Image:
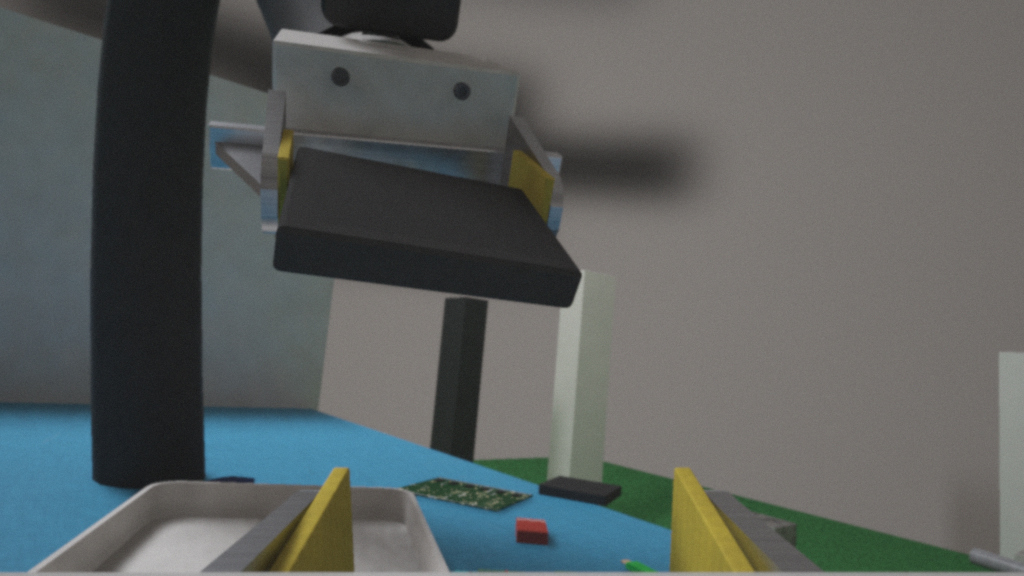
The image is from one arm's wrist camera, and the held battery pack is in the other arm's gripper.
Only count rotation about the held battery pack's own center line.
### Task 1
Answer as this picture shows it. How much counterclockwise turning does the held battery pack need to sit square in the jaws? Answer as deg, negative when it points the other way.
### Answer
6

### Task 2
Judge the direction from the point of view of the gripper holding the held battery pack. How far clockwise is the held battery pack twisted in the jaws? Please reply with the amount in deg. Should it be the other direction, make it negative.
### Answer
-6

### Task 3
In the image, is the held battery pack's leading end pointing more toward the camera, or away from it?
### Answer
toward

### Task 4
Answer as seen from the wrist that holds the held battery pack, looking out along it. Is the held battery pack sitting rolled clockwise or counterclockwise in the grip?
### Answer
counterclockwise

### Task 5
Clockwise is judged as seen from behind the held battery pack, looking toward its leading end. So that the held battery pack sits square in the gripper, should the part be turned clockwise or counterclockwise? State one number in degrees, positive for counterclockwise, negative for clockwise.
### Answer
-6
